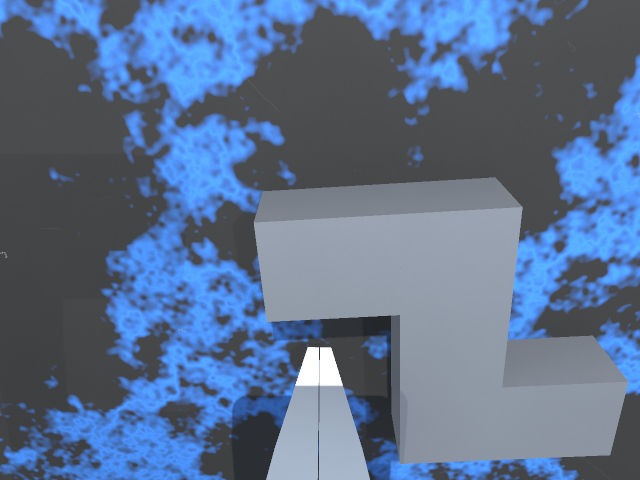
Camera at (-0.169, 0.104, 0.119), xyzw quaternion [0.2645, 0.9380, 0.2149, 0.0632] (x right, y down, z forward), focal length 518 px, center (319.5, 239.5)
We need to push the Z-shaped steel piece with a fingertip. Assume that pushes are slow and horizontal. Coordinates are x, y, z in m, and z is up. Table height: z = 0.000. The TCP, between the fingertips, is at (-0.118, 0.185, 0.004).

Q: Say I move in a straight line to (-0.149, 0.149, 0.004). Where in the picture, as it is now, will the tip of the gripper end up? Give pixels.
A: (351, 216)

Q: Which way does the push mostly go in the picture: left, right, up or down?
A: up

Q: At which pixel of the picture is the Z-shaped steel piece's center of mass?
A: (444, 329)

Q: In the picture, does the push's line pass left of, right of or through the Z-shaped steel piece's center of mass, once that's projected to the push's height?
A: Left of it

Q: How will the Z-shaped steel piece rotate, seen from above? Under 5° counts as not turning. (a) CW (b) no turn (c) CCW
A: a

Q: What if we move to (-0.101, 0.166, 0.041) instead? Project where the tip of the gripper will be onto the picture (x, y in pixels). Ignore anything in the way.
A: (198, 460)

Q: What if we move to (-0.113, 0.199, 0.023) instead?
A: (327, 463)

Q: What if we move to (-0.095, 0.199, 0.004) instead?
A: (278, 432)

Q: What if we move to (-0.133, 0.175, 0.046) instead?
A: (356, 444)
